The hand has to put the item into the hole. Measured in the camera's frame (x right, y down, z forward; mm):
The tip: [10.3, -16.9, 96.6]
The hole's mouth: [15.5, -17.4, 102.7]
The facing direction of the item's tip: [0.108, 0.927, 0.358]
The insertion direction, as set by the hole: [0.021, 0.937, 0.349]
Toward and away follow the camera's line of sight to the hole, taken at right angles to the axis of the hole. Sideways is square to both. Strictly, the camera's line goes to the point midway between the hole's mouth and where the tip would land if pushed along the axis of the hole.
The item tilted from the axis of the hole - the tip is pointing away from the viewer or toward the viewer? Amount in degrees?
1° away
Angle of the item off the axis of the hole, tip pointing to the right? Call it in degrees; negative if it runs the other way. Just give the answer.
5
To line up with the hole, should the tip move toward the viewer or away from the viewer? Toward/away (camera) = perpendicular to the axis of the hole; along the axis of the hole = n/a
away
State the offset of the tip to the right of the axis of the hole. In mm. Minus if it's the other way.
-4.3
